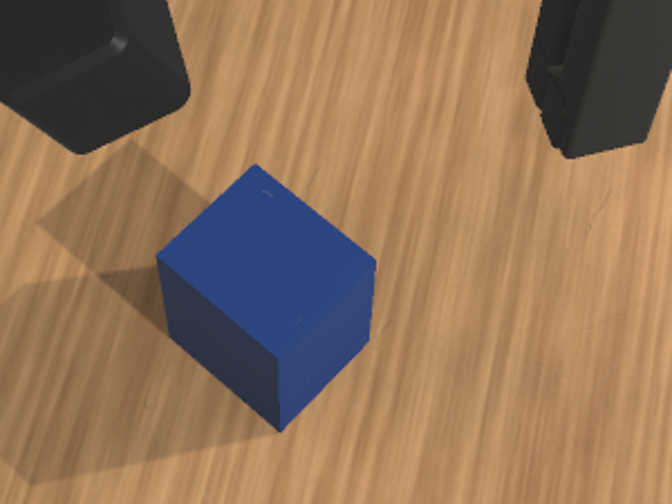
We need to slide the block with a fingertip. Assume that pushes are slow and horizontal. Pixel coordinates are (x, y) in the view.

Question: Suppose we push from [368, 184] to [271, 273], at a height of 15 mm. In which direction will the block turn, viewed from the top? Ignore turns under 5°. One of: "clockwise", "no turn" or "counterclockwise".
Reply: counterclockwise
